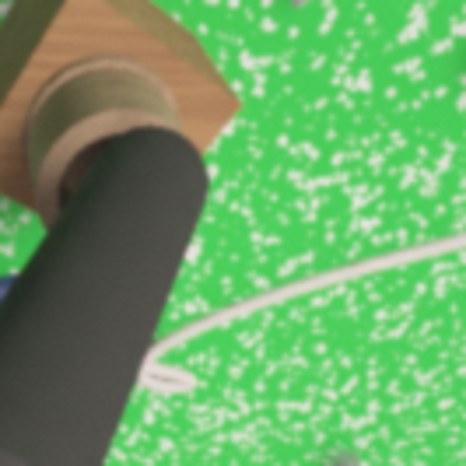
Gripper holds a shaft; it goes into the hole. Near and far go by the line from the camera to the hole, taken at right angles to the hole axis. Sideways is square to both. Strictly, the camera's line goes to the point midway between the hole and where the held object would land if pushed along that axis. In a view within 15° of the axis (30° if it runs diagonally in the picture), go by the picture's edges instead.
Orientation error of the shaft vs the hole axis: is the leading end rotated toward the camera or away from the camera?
Away

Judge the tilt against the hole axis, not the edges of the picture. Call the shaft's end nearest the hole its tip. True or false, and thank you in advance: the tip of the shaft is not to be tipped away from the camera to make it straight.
True

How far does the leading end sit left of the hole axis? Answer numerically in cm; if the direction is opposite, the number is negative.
-0.9

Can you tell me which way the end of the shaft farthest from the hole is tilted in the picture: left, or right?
Left

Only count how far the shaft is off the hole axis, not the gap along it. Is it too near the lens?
Yes

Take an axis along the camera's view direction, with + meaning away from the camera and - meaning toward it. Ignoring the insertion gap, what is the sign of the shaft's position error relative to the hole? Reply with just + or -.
-

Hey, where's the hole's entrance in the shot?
[116, 192]

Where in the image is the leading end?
[151, 182]

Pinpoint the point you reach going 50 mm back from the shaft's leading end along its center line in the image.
[103, 273]

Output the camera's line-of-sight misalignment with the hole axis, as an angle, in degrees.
26°

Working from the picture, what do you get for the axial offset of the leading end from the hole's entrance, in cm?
0.6 cm

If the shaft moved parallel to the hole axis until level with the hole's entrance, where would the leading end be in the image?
[147, 172]

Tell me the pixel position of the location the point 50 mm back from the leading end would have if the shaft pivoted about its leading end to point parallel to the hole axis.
[190, 281]

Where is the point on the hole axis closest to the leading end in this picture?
[119, 202]

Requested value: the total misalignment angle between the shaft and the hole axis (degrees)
22°
